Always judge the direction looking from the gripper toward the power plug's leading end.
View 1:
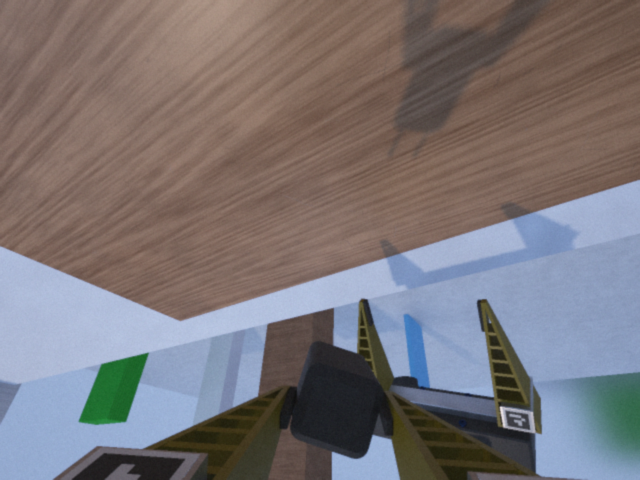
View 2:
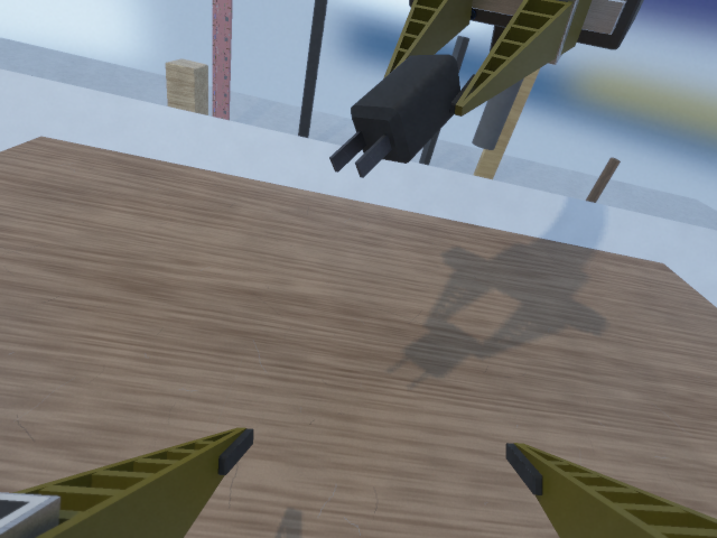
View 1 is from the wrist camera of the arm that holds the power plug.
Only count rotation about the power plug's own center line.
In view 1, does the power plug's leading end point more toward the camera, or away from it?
away
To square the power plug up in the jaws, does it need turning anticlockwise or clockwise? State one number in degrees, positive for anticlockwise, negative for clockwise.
16
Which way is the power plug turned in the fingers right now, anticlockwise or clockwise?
clockwise
